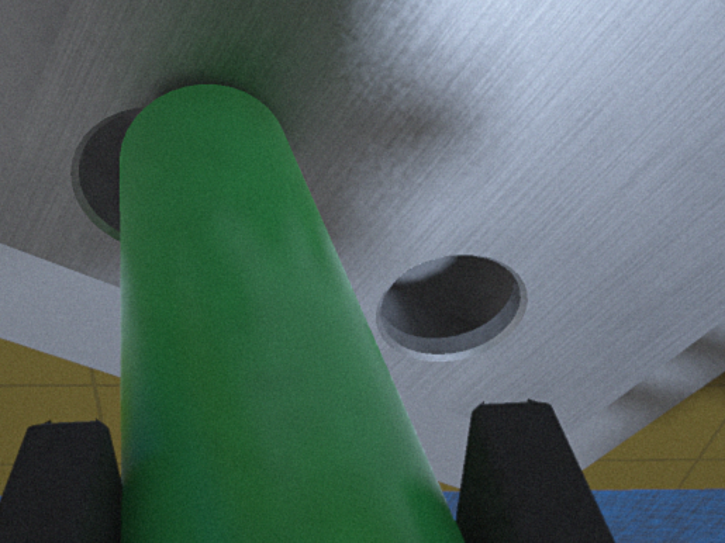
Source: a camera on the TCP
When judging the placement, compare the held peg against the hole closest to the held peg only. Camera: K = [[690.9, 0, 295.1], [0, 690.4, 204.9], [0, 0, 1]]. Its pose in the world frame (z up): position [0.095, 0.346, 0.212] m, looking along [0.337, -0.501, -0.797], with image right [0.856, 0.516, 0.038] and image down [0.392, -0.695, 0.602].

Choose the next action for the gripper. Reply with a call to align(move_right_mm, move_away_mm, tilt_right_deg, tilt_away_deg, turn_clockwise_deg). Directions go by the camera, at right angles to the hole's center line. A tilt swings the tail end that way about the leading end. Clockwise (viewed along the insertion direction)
align(-5.7, 7.0, -9, 6, 0)
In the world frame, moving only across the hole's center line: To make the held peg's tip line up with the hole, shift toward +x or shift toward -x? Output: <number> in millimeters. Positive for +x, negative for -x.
-3.2
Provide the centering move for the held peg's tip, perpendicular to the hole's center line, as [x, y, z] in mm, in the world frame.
[-3.2, -8.5, 0.0]
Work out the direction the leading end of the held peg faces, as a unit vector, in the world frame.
[-0.11, -0.15, -0.98]
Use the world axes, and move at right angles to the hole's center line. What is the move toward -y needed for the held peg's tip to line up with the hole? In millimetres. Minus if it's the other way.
8.5
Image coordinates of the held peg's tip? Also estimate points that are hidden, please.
(205, 162)
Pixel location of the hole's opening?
(162, 185)
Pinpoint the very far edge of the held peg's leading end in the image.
(194, 231)
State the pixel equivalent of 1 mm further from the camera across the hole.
5.3
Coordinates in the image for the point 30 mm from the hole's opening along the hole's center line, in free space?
(132, 335)
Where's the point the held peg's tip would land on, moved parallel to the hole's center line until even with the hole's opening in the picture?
(206, 153)
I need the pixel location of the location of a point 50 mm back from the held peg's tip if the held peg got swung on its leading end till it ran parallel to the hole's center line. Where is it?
(167, 484)
